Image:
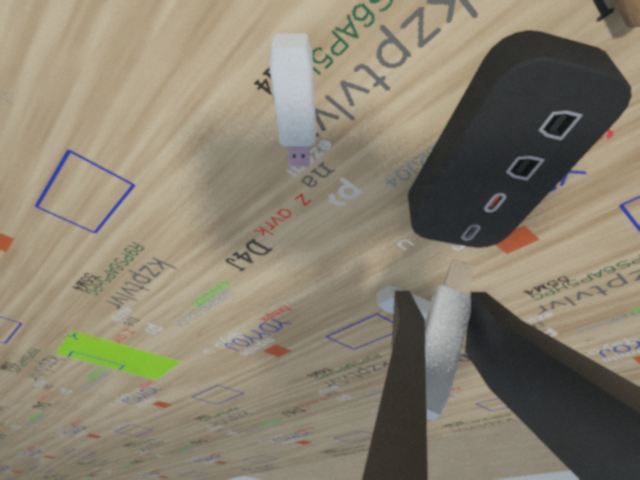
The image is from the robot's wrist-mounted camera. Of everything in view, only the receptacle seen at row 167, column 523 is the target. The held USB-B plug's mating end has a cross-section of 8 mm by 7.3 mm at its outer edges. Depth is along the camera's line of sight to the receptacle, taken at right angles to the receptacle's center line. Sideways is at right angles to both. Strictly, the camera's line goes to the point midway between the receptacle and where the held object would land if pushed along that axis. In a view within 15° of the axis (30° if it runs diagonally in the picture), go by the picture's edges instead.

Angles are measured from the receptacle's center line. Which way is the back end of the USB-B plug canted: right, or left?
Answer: It's canted left.
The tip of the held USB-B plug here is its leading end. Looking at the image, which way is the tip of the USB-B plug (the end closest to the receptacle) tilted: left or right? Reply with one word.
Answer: right
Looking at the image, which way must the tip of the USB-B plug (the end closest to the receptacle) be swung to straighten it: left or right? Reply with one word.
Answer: left
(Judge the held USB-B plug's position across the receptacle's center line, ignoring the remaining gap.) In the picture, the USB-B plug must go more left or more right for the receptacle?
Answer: More right
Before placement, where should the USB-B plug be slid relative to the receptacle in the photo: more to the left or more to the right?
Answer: It should be slid more to the right.
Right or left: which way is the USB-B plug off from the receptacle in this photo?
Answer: It's off to the left.
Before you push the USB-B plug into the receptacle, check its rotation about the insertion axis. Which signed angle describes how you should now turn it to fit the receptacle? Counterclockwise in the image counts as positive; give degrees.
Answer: -13.2°
